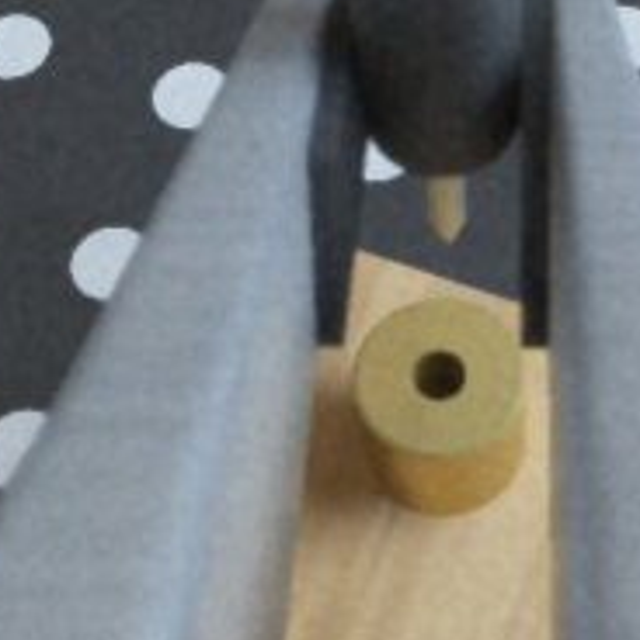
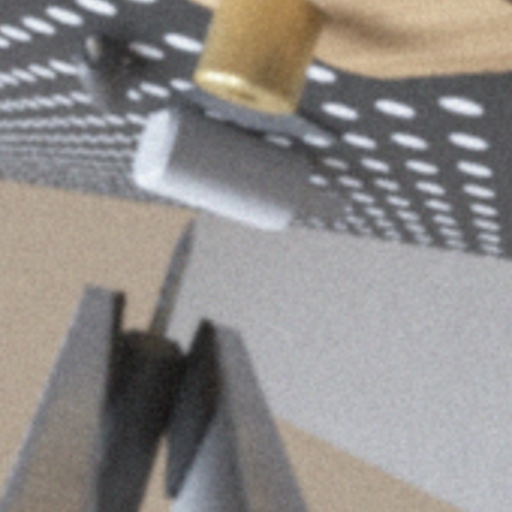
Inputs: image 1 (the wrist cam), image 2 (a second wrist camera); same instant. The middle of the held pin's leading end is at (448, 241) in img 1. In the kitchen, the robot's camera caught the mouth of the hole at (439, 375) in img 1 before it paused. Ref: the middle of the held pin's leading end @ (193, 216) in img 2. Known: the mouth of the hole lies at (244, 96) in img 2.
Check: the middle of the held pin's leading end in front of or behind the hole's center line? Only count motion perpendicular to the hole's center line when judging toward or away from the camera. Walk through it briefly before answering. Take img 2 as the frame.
Img 2: tip at (193, 216), hole at (244, 96)
Img 1: tip at (448, 241), hole at (439, 375)
Let g be the gap along the axis, d the offset away from img 2's camera, and s the offset to the right in img 2
s ≈ -1.5 mm
In img 2 it looks 16.9 mm out along the axis: 0.98 g + 0.19 d = 16.9
In img 1 it looks 9.7 mm out along the axis: 0.41 g + 0.91 d - 0.05 s = 9.7
Solving: g = 16.6 mm, d = 3.1 mm
So: Behind
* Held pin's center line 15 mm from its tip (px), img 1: (443, 137)
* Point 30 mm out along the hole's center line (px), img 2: (173, 316)
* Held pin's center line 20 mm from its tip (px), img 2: (147, 359)
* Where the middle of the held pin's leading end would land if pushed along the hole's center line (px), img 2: (232, 96)
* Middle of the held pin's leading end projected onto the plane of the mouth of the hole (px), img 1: (453, 338)
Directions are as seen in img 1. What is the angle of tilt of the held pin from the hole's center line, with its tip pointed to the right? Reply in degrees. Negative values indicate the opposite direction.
0
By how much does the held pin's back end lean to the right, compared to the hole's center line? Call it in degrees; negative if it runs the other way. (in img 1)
0
